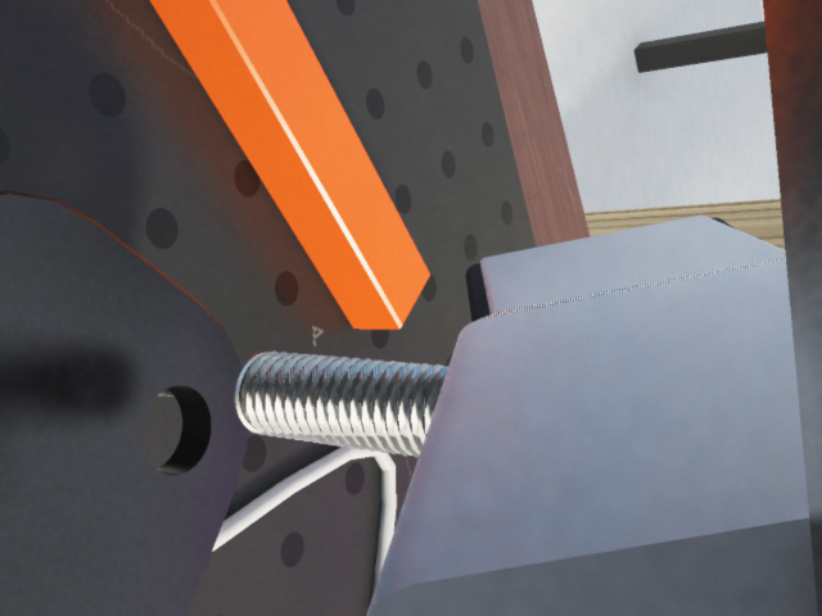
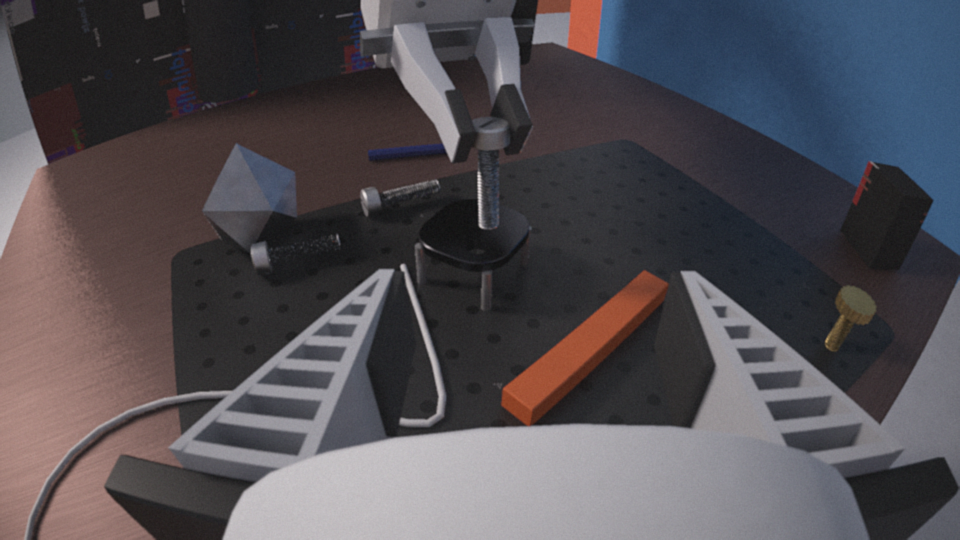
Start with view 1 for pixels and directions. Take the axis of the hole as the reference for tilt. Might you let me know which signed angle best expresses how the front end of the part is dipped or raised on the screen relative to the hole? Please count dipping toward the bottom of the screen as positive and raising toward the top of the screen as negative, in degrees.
-2.2°
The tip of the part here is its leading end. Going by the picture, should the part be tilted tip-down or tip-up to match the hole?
tip-down
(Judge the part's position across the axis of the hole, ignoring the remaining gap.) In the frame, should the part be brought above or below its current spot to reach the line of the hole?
Below
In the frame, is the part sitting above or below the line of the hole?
Above
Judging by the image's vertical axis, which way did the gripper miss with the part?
Up
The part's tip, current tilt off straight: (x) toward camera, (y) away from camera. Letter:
y
